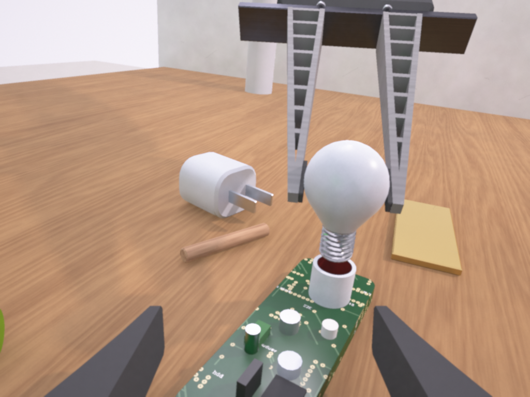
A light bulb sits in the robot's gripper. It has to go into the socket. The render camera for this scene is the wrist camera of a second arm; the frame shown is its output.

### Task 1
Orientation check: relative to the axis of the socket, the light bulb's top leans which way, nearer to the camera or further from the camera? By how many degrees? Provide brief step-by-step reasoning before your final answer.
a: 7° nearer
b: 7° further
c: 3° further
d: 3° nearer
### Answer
If it were straight, the light bulb would be seen about 59° from end-on
It's seen about 56° from end-on
Its top leans 59 - 56 = 3° nearer to the camera, so its lower end points further from the camera
Answer: d

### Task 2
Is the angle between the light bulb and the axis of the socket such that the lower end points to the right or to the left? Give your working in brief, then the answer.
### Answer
Lower end at (335, 253)
30 mm back along its center line: (346, 175)
If it were straight, that would be at (349, 174)
The difference has a component of 2.6 px to the left
At about 3.16 px/mm, that's 2.6 / 3.16 = 0.8 mm
Its top leans asin(0.8 / 30) = 2° that way, so its lower end points to the right
Answer: Right

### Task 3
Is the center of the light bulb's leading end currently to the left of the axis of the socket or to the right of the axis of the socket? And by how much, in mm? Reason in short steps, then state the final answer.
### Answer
Lower end at (335, 253), socket at (334, 264)
Gap along the axis ≈ 3.2 mm
Pushed straight in, it lands at (334, 260)
Its miss has a component of 0.9 px to the left
Scale that way ≈ 2.88 px/mm
Offset = 0.9 / 2.88 = 0.3 mm
Answer: Left, 0.3 mm

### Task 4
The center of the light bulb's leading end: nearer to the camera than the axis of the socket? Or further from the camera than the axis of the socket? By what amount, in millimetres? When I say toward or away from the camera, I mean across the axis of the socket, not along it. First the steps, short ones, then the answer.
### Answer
Lower end at (335, 253), socket at (334, 264)
Gap along the axis ≈ 3.2 mm
Pushed straight in, it lands at (334, 260)
Its miss has a component of 3.8 px further from the camera
Scale that way ≈ 1.5 px/mm
Offset = 3.8 / 1.5 = 2.5 mm
Answer: Further, 2.5 mm
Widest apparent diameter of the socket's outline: 36 px
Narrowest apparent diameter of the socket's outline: 19 px
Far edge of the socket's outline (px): (336, 255)
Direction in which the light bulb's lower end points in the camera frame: [-0.04, 0.89, 0.45]
